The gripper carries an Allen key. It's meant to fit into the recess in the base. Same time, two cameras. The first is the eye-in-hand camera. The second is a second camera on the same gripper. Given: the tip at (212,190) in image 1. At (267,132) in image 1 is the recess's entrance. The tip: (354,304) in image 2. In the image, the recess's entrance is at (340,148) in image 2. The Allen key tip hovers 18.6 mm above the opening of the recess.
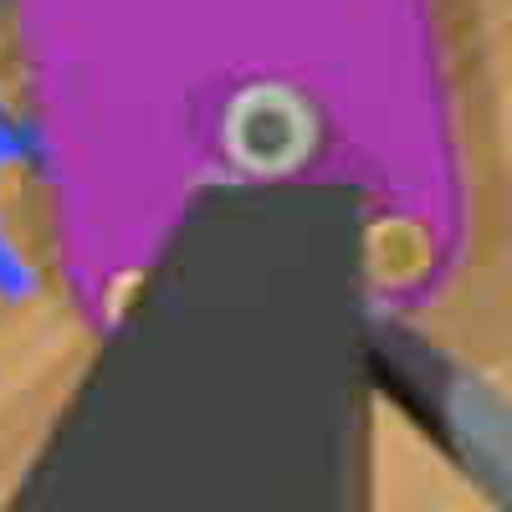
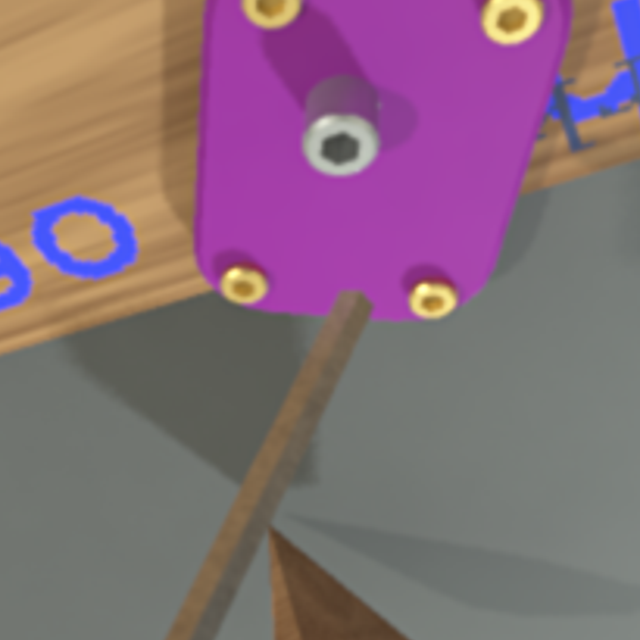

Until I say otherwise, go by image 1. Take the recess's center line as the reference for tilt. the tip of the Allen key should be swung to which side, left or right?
right

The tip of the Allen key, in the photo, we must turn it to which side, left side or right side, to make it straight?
right

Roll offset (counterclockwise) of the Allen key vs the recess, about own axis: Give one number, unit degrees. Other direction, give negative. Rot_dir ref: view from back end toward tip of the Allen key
-10.6

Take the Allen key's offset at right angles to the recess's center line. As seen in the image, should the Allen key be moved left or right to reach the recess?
Right

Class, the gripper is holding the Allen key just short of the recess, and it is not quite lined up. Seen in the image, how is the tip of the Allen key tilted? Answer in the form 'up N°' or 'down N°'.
up 2.6°

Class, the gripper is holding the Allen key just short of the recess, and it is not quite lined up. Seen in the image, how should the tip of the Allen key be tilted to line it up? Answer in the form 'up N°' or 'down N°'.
down 2.6°

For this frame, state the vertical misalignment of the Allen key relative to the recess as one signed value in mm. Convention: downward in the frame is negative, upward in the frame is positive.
-1.9 mm

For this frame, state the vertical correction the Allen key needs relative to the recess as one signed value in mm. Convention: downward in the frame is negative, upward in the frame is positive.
+1.9 mm
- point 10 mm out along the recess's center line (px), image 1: (249,146)
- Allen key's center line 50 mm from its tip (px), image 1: (420,377)
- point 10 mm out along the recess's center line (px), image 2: (335,236)
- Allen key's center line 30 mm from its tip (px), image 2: (217,583)
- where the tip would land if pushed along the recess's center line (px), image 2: (362,134)
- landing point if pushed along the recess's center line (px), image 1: (249,159)

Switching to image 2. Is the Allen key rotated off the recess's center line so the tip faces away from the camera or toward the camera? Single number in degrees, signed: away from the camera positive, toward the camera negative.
8.1

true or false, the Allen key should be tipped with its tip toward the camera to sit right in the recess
true

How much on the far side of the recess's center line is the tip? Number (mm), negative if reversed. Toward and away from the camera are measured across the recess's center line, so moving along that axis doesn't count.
-1.5

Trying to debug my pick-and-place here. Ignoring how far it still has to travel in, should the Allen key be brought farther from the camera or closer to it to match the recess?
Farther
